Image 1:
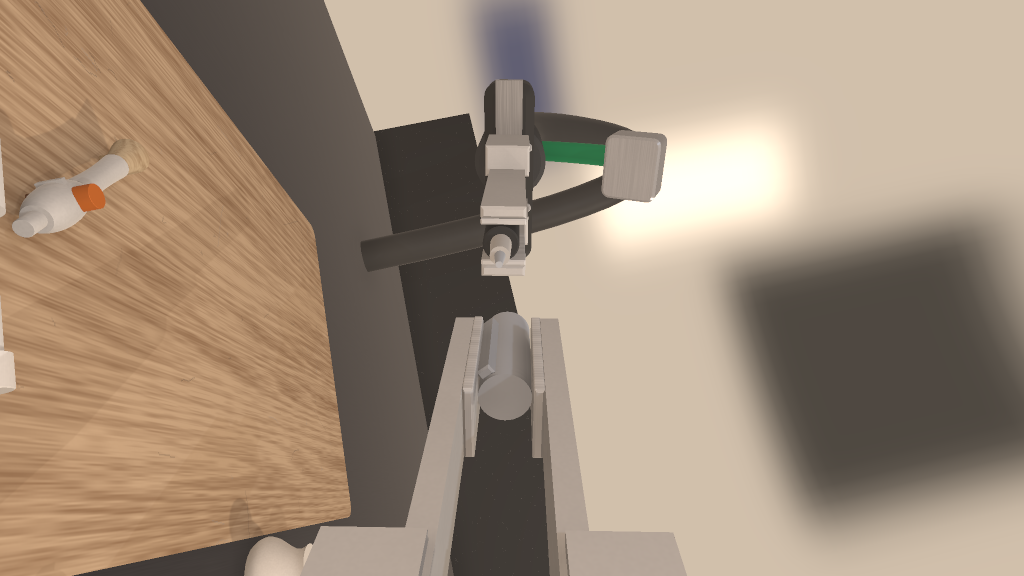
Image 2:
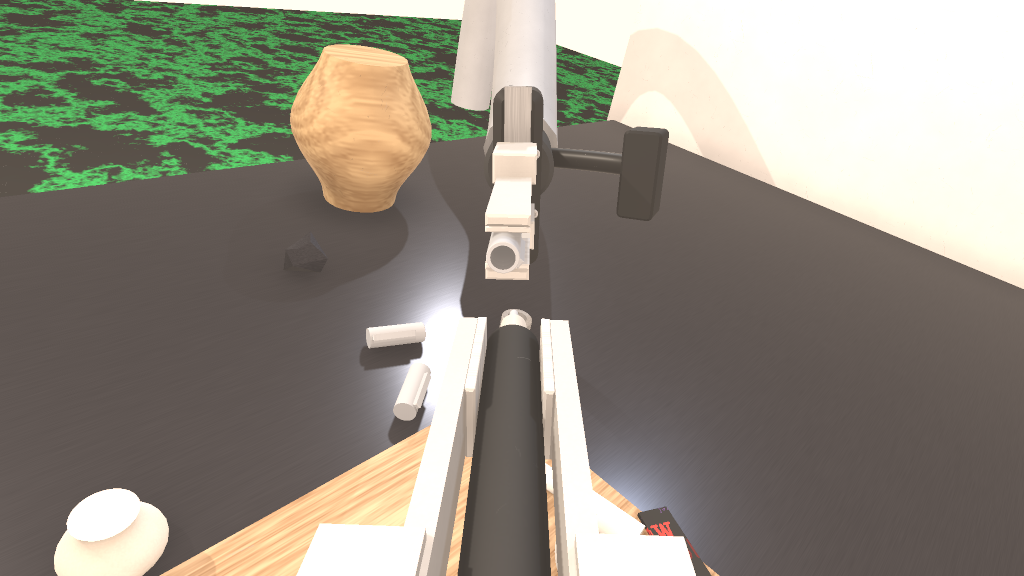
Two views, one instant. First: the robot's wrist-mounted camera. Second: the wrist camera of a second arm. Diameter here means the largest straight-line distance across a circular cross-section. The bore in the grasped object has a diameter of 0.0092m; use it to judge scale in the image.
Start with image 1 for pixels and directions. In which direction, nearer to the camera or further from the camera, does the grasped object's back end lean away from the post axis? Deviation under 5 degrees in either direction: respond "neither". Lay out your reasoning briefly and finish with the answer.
If it were straight, the grasped object would be seen about 27° from end-on
It's seen about 26° from end-on
Its back end leans 27 - 26 = 1° nearer to the camera, so its leading end points further from the camera
Final answer: neither

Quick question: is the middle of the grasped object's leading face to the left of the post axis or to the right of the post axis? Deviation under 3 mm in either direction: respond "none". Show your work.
Leading end at (507, 331), post at (499, 264)
Gap along the axis ≈ 40.1 mm
Pushed straight on, it lands at (509, 277)
Its miss has a component of 11.6 px to the right
Scale that way ≈ 2.92 px/mm
Offset = 11.6 / 2.92 = 4.0 mm
Final answer: right

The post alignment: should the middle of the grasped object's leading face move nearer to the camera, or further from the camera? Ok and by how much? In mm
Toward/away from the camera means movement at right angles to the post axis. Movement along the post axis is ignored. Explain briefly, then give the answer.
Image 1: leading end at (507, 331), post at (499, 264)
Image 2: leading end at (502, 257), post at (513, 313)
Let g be the gap along the axis, d the offset away from image 1's camera, and s the offset to the right in image 1
s ≈ 4.0 mm
In image 1 it looks 18.3 mm out along the axis: 0.36 g + 0.93 d - 0.03 s = 18.3
In image 2 it looks 19.9 mm out along the axis: 0.41 g - 0.07 d + 0.91 s = 19.9
Solving: g = 40.4 mm, d = 4.2 mm
Final answer: nearer, 4.2 mm
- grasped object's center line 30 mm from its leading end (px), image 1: (505, 388)
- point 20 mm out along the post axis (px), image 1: (497, 287)
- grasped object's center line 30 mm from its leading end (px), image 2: (506, 233)
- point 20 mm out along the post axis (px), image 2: (514, 288)
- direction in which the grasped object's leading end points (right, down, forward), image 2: [-0.04, 0.39, -0.92]
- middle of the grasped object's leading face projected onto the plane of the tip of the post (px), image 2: (498, 301)

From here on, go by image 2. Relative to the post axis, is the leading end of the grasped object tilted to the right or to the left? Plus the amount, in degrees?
left, 1 degree
